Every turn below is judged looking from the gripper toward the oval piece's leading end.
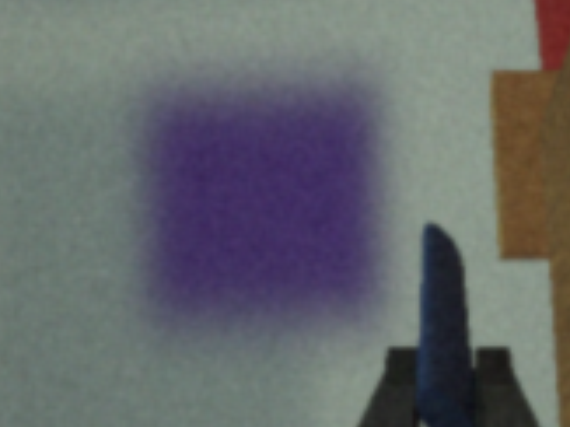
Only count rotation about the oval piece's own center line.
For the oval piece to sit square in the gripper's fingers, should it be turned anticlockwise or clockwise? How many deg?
clockwise, 30 degrees

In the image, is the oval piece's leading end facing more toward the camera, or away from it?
away

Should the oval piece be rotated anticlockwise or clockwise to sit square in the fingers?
clockwise
